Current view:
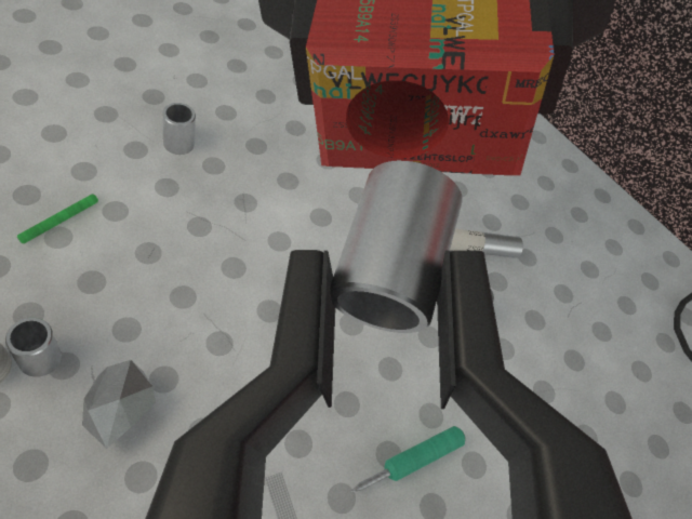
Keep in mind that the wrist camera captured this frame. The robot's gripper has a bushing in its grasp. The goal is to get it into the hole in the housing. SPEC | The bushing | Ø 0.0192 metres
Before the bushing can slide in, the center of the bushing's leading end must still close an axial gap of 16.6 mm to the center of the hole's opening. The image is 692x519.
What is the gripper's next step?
Tilt the bushing's tail end 11° right and 7° toward the camera, pivoting on its leading end. Move the bushing 4.7 mm left and 2.5 mm toward the camera. Then guide it straight in.
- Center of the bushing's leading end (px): (414, 191)
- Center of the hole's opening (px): (396, 122)
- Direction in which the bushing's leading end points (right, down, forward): [0.29, -0.86, 0.42]
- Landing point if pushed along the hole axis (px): (418, 132)
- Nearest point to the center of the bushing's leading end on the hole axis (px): (390, 181)
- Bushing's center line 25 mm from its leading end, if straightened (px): (406, 301)
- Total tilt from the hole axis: 13°
